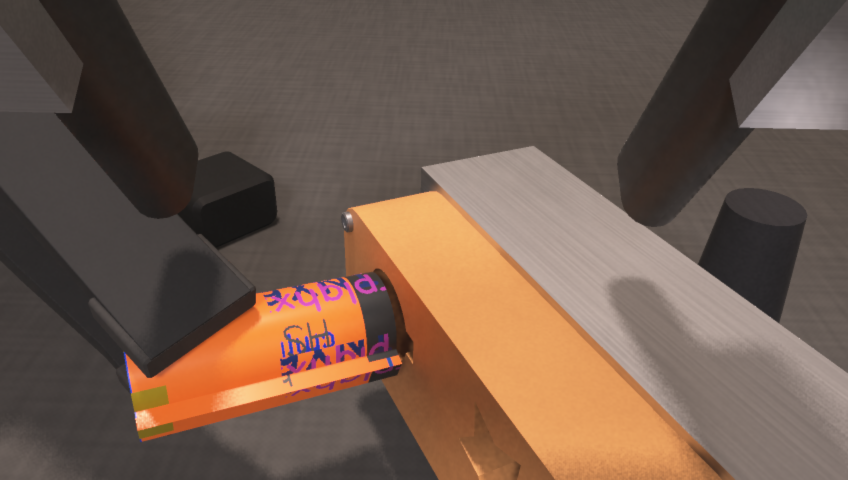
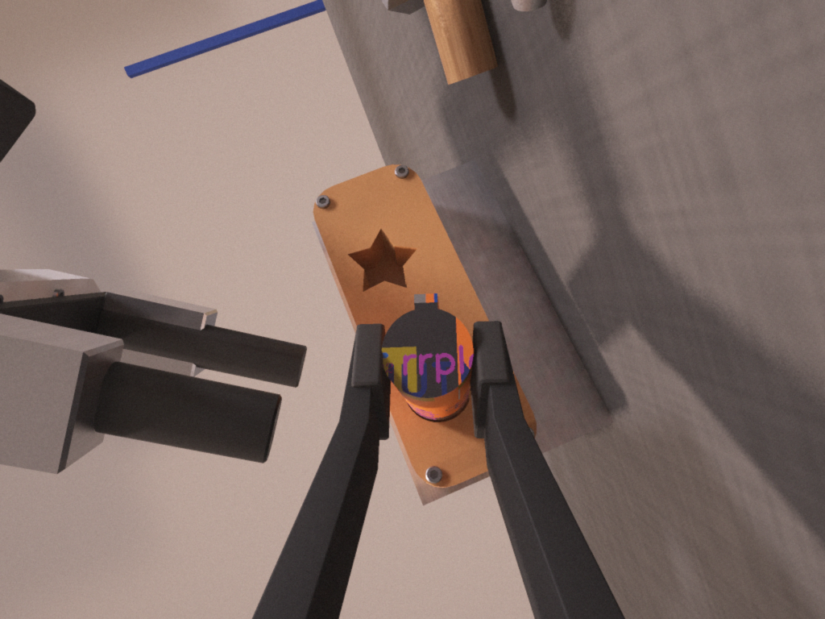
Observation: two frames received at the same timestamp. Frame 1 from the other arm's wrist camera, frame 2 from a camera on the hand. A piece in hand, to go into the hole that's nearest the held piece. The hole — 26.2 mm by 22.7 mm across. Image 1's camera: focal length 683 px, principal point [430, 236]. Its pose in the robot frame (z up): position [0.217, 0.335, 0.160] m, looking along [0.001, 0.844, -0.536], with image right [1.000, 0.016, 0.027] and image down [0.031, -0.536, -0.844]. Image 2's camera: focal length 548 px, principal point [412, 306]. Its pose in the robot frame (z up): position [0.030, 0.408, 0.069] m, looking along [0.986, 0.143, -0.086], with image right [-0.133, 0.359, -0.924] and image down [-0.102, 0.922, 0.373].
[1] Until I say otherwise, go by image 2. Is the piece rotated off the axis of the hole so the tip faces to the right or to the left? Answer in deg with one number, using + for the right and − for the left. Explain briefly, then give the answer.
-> Tip at [436, 386]
50 mm back along its center line: [428, 356]
If it were straight, that would be at [437, 349]
The difference has a component of 8.8 px to the left
At about 4.08 px/mm, that's 8.8 / 4.08 = 2.2 mm
Its rear end leans asin(2.2 / 50) = 3° that way, so its tip points to the right
So: 3
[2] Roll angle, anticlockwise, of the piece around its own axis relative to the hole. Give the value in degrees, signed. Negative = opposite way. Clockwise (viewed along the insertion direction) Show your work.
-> Across its tip, its midline runs from [404, 387] to [469, 385]
Matched to the hole, that would run from [406, 399] to [466, 373]
So it's rolled about 22° clockwise
So: -22
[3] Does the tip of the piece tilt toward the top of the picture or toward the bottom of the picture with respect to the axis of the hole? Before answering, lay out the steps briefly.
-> Tip at [436, 386]
50 mm back along its center line: [428, 356]
If it were straight, that would be at [437, 349]
The difference has a component of 6.2 px toward the bottom of the picture
At about 3.98 px/mm, that's 6.2 / 3.98 = 1.6 mm
Its rear end leans asin(1.6 / 50) = 2° that way, so its tip points toward the top of the picture
So: Up
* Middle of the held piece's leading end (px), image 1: [379, 316]
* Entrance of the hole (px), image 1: [387, 314]
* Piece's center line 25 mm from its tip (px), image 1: [274, 339]
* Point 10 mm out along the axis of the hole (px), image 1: [348, 325]
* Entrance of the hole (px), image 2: [437, 388]
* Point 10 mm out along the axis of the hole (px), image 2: [437, 382]
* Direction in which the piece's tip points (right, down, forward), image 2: [0.08, 0.29, 0.95]
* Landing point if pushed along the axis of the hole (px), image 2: [436, 387]
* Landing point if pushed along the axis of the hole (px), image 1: [387, 314]
